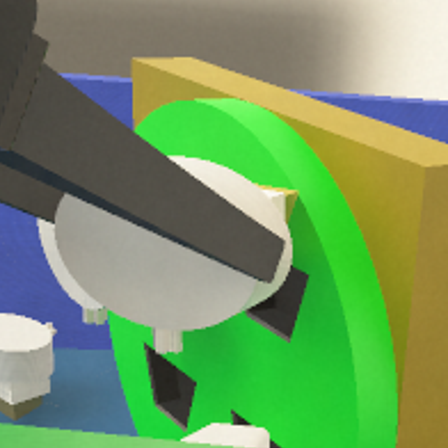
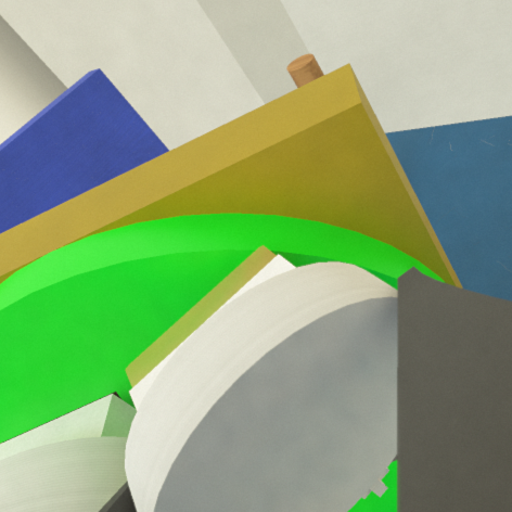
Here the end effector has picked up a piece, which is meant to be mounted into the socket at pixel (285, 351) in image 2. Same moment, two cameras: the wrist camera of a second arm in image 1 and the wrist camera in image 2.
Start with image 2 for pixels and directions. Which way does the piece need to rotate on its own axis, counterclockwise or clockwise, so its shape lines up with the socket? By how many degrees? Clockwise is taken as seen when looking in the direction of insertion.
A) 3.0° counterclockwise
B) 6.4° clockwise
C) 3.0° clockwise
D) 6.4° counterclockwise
C

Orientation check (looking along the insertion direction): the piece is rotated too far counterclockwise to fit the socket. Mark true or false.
True

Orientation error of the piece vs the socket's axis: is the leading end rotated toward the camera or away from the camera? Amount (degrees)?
20.2° away

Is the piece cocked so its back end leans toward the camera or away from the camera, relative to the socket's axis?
toward

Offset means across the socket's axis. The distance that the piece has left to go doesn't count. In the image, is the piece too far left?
Yes

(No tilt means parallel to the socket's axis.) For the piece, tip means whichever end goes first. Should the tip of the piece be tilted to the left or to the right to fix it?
The tip should be tilted to the right.

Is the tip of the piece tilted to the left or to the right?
The tip is tilted to the left.

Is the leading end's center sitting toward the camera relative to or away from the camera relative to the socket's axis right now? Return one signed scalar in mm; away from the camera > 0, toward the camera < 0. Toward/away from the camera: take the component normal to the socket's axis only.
-18.2
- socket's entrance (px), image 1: (268, 292)
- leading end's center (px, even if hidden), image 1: (240, 219)
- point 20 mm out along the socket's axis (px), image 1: (209, 302)
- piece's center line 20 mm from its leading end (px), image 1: (203, 232)
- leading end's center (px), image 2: (227, 330)
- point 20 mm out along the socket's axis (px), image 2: (287, 415)
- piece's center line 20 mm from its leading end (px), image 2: (260, 371)
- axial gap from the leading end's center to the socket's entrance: 9.2 mm
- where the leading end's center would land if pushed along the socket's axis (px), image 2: (229, 302)
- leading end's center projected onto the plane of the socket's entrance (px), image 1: (267, 215)

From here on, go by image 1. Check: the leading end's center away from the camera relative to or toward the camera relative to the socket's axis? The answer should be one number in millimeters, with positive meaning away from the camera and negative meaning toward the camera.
-7.1
